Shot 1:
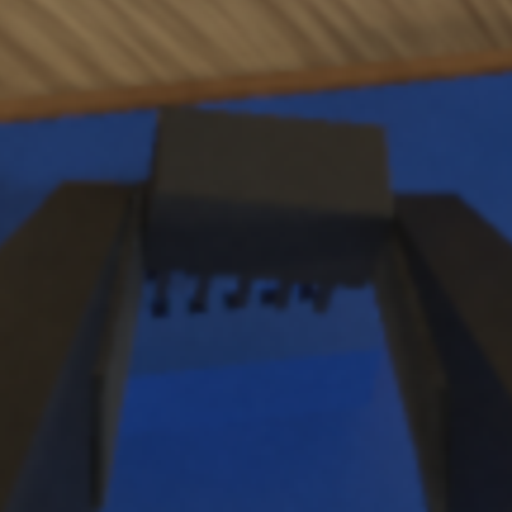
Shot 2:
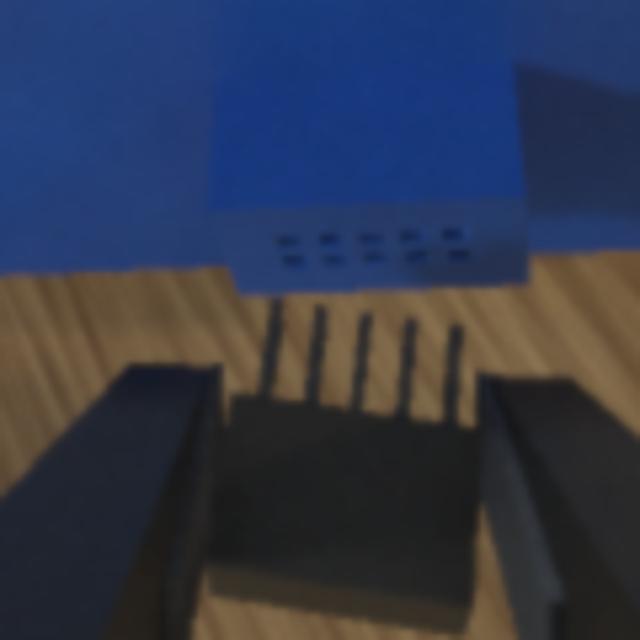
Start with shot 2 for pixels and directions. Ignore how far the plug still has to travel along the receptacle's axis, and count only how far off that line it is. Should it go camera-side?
No.
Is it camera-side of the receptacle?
Yes.
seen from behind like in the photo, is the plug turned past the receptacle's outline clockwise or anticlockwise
clockwise
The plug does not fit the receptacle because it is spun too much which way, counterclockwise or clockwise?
clockwise
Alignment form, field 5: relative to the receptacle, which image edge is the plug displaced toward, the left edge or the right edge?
Left edge
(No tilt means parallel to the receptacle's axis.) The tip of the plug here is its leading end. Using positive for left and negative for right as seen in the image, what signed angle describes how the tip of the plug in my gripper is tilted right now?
-6°
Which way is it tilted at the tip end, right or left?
right
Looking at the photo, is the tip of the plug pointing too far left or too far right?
It's pointing too far right.
